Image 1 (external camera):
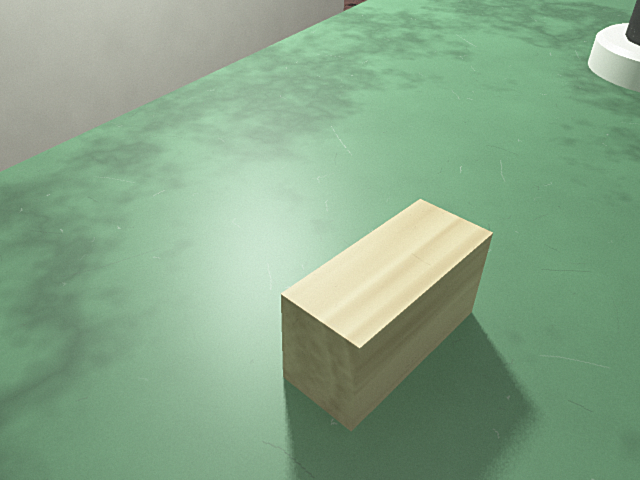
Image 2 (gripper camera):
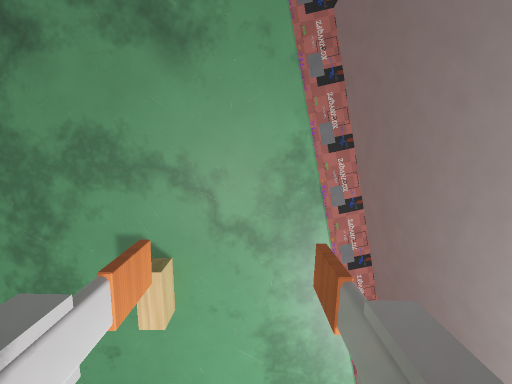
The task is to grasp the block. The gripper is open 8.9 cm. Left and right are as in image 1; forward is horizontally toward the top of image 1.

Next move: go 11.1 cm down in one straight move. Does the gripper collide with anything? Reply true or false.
false
